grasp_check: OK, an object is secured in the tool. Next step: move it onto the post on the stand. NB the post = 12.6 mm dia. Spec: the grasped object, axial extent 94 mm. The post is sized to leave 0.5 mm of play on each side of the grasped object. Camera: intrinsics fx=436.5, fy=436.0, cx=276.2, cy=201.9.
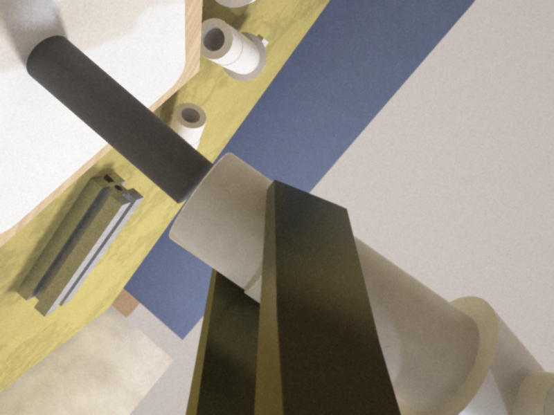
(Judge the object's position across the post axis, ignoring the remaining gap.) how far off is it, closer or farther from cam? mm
closer, 6 mm

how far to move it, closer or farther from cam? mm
farther, 6 mm

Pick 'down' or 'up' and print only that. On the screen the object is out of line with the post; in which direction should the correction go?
up

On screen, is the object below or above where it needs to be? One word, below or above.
below

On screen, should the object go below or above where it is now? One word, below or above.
above

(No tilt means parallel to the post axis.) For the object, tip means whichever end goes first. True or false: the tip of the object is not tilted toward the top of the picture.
True

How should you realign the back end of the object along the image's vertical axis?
Tilt it down

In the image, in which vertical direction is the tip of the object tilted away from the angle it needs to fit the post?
Down

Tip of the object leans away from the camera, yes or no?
No

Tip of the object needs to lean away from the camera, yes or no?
Yes

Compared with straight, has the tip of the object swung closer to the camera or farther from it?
closer
